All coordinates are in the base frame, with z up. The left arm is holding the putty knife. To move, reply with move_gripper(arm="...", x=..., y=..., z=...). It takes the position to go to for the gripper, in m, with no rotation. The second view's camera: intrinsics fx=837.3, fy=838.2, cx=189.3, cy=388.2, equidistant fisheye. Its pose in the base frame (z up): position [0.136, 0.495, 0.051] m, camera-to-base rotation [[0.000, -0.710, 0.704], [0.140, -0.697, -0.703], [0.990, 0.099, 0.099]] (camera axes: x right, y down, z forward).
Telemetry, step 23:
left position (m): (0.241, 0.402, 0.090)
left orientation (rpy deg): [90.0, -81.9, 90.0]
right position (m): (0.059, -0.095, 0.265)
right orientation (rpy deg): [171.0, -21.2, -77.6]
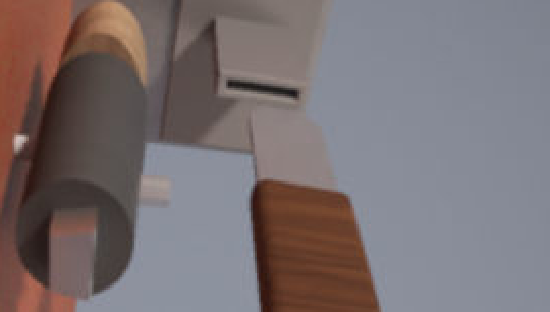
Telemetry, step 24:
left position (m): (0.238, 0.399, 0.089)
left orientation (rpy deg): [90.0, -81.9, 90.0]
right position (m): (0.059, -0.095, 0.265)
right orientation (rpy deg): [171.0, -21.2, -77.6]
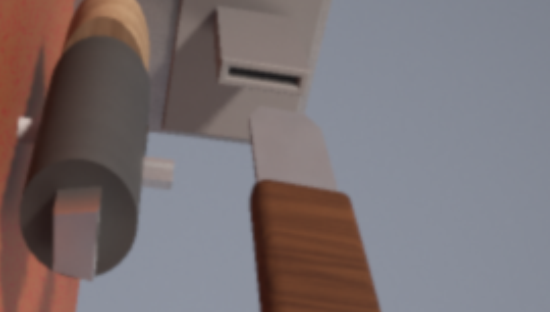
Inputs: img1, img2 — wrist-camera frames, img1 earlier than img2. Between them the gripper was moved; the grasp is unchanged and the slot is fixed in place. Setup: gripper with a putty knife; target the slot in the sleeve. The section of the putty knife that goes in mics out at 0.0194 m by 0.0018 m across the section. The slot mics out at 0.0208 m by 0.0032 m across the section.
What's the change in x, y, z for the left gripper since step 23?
(-0.003, -0.003, -0.001)
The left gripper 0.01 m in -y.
move_gripper(arm="left", x=0.238, y=0.389, z=0.089)
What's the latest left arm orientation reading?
[90.0, -81.9, 90.0]
